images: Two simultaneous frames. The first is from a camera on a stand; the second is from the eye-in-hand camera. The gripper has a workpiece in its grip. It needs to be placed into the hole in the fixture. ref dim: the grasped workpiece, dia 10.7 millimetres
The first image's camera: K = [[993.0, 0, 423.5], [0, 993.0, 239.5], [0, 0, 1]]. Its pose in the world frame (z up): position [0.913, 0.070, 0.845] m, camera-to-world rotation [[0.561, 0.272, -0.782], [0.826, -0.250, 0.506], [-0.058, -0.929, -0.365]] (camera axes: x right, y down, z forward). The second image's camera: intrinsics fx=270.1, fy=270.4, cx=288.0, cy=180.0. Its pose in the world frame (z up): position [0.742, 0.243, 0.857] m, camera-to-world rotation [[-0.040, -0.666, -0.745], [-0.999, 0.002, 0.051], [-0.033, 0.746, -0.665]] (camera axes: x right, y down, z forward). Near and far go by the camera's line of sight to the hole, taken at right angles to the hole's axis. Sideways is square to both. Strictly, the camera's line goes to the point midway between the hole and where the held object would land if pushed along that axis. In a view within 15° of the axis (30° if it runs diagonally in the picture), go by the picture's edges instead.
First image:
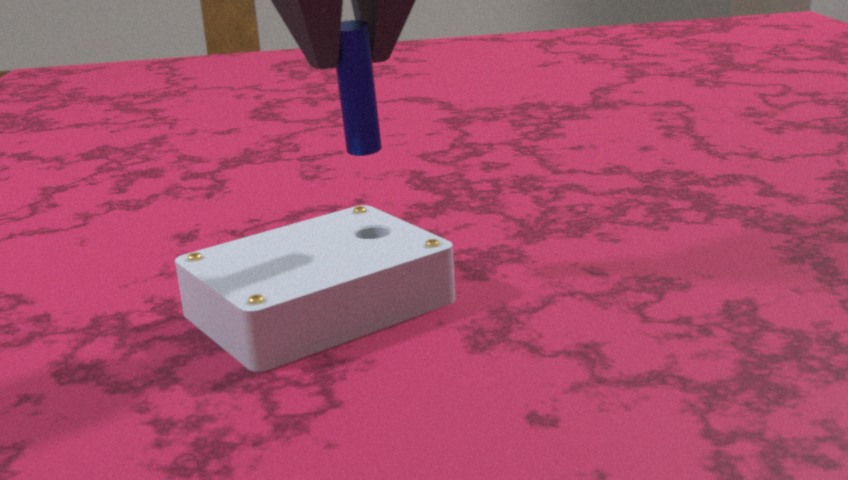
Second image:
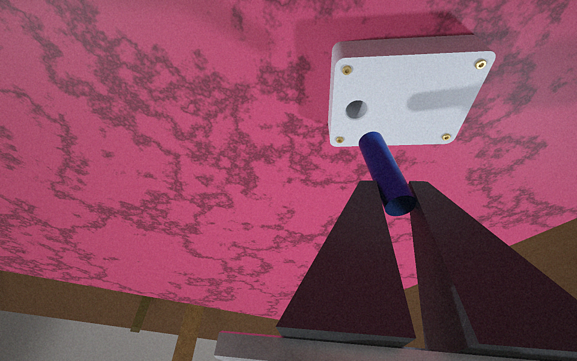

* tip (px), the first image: (364, 148)
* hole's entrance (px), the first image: (372, 231)
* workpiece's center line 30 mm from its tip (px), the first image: (352, 52)
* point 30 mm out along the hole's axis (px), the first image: (364, 139)
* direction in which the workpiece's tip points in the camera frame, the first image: [0.08, 0.88, 0.47]
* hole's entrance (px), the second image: (356, 110)
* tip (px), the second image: (370, 141)
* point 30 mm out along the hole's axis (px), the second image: (365, 149)
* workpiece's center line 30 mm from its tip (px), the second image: (393, 190)
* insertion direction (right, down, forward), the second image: [0.03, -0.75, 0.67]
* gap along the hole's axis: 28 mm
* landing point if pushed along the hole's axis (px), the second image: (361, 106)
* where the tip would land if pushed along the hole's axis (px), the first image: (371, 235)
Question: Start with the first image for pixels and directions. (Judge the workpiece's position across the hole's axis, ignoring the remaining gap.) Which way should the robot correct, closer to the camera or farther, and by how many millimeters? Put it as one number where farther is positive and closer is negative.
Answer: +3 mm
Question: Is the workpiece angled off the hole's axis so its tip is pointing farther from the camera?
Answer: yes
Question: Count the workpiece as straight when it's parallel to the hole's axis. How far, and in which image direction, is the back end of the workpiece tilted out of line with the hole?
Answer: 2° to the left
